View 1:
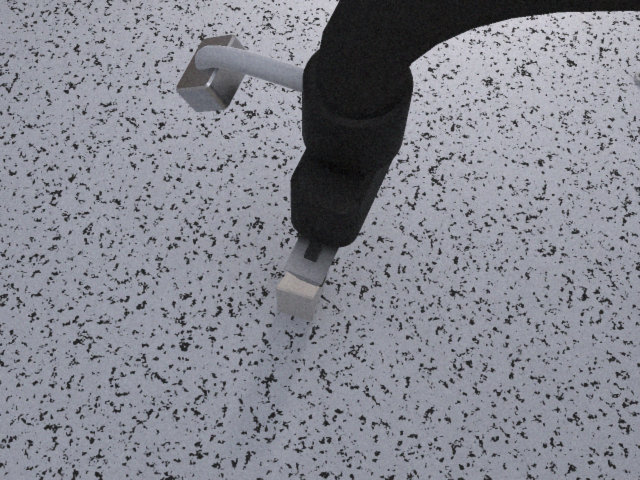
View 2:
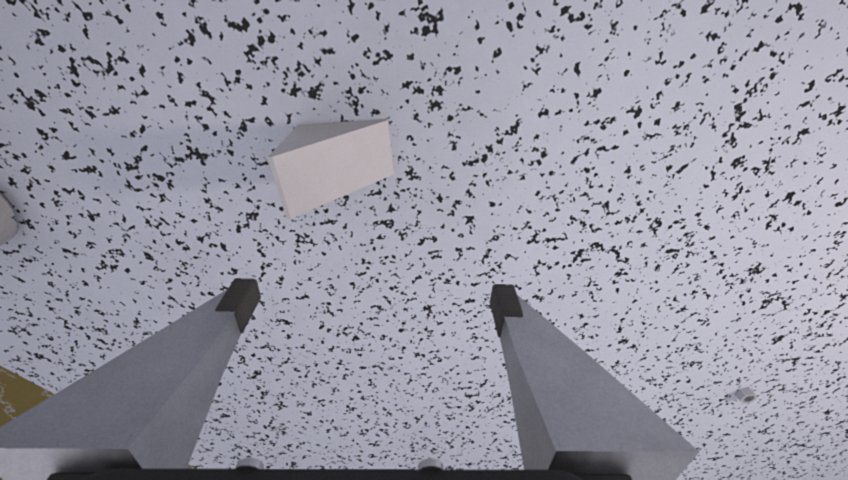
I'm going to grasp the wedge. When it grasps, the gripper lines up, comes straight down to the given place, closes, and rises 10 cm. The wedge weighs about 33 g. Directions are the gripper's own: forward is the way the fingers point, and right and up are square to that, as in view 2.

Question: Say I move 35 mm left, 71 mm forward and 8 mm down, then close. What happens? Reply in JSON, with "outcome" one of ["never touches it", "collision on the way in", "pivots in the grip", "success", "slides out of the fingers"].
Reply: {"outcome": "never touches it"}

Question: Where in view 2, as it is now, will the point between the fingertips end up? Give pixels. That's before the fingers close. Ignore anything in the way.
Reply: [323, 214]

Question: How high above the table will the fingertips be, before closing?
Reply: 21 mm

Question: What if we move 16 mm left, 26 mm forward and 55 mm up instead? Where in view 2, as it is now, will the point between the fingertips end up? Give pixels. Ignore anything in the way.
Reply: [334, 121]

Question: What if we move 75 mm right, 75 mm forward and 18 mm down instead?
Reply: [519, 231]
